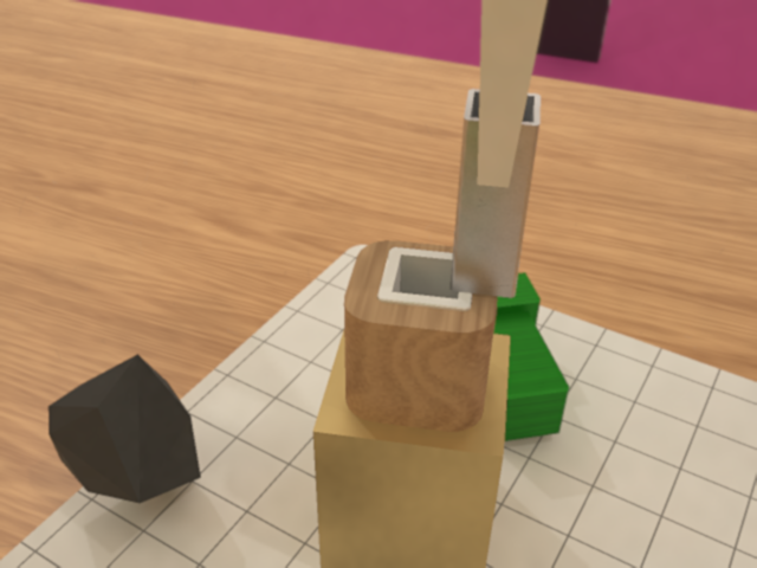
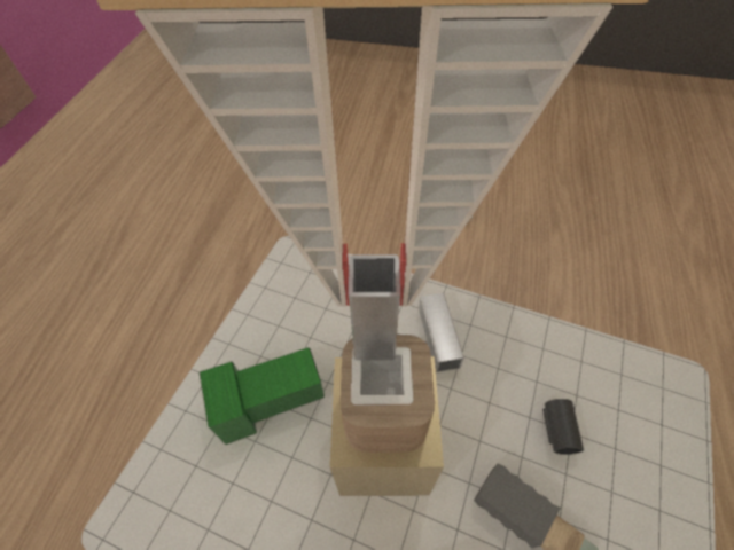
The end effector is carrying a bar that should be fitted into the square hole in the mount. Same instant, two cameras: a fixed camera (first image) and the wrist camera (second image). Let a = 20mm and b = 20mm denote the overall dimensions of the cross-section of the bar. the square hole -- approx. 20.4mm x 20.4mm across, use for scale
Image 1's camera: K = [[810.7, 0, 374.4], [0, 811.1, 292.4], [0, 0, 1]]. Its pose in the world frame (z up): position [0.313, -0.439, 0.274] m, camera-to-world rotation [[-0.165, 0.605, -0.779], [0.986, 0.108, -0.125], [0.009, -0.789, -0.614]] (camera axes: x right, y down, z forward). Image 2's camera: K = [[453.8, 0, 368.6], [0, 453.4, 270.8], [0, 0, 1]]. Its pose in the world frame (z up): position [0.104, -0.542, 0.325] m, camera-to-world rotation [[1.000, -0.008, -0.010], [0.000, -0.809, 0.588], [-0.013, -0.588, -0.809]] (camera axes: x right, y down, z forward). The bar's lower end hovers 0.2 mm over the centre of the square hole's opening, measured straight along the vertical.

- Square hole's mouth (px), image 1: [428, 276]
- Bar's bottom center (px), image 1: [483, 275]
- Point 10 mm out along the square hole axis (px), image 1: [430, 249]
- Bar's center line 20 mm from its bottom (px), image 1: [489, 221]
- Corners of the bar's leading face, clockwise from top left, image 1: [455, 254], [516, 260], [514, 298], [449, 290]
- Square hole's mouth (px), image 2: [381, 374]
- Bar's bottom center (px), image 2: [374, 341]
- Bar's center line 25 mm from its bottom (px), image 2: [374, 316]
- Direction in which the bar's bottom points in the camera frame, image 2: [0.01, 0.59, 0.81]
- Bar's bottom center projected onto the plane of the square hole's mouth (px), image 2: [374, 341]
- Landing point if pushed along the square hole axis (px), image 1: [483, 275]

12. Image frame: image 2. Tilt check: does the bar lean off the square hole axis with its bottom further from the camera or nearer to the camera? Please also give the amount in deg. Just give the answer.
0°

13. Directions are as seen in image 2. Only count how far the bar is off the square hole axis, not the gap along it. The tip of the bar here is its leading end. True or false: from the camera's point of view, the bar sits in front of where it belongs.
False

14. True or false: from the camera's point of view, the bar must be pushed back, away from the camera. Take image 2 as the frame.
False

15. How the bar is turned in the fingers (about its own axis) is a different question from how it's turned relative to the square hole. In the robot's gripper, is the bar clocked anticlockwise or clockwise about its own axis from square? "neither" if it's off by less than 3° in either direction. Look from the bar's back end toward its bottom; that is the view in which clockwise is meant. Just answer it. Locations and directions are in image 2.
neither
